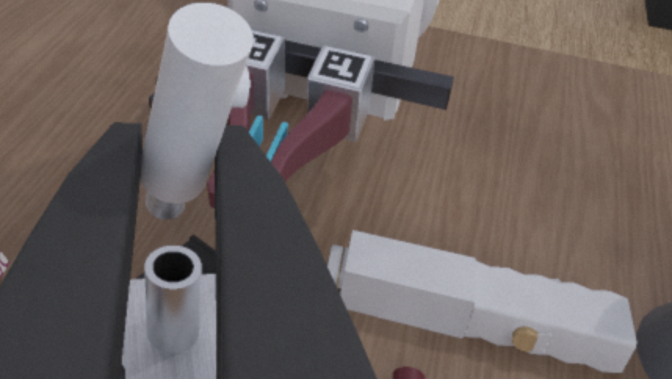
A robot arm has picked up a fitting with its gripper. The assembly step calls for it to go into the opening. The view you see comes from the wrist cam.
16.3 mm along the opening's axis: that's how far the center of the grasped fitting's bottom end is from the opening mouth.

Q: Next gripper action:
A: Tilt the fitting's upper end 8 degrees to the left and 15 degrees further from the camera, pivoting on its tip. Shift the fitting 1.6 mm to the right and 1.3 mm nearer to the camera. Then slide it straight in.
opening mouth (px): (173, 266)
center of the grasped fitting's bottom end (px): (164, 203)
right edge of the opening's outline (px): (192, 266)
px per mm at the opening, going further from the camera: 3.8
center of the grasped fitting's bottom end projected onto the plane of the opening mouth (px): (165, 261)
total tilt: 17 degrees
